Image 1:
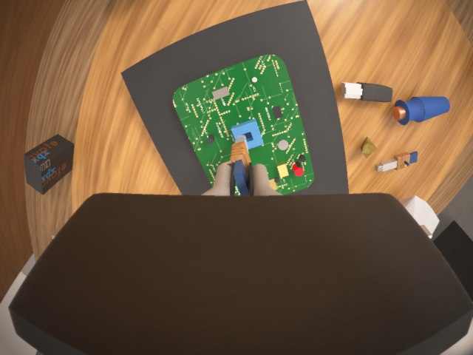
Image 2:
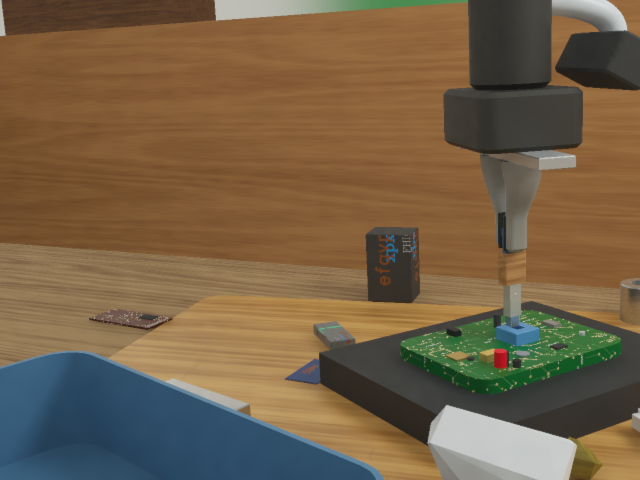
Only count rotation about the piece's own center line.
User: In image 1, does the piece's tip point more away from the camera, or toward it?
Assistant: away
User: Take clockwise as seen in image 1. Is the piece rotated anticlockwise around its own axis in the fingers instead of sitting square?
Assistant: yes
